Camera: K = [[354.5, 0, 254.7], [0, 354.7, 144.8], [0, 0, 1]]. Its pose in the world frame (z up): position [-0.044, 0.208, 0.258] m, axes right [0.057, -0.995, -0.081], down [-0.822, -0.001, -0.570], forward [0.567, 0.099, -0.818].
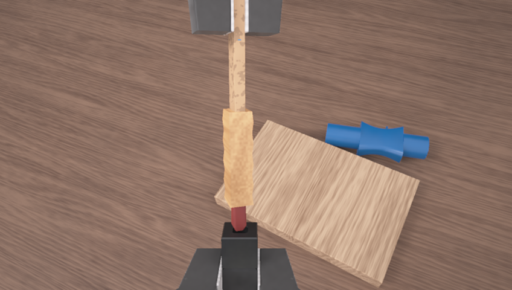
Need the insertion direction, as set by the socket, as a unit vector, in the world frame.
[-0.66, 0.02, -0.75]

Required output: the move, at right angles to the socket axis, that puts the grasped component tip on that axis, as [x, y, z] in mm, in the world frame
[0.6, -0.4, -0.5]

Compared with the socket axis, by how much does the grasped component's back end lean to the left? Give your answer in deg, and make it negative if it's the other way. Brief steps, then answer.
Tip at (238, 228)
50 mm back along its center line: (237, 82)
If it were straight, that would be at (237, 82)
The difference has a component of 0.0 px to the right
At about 3.19 px/mm, that's 0.0 / 3.19 = 0.0 mm
Its back end leans asin(0.0 / 50) = 0° that way
Final answer: 0

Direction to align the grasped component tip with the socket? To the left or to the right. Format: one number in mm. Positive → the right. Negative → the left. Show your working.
Tip at (238, 228), socket at (240, 229)
Gap along the axis ≈ 0.6 mm
Pushed straight in, it lands at (238, 230)
Its miss has a component of 1.3 px to the left
Scale that way ≈ 2.87 px/mm
Offset = 1.3 / 2.87 = 0.5 mm
Final answer: 0.5

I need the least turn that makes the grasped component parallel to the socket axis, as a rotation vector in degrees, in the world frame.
[0, 0, 0]

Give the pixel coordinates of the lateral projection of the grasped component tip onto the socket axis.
(240, 227)

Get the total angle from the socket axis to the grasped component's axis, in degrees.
0 degrees
